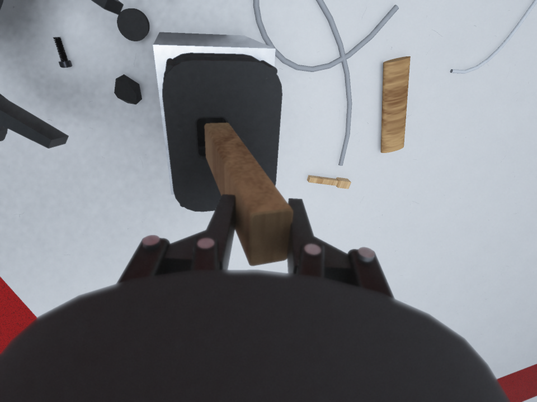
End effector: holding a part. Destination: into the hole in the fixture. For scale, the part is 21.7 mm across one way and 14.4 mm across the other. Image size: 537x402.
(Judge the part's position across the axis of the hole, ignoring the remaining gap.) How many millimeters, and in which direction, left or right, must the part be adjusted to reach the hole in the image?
2.4 mm, left
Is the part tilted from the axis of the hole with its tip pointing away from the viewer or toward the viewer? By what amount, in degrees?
0°
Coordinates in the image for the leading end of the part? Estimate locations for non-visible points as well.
(217, 141)
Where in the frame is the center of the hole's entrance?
(212, 138)
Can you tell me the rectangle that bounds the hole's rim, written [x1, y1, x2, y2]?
[196, 118, 227, 158]
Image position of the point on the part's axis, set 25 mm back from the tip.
(226, 156)
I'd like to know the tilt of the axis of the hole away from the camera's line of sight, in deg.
21
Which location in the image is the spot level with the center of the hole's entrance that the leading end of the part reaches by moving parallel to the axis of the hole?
(216, 136)
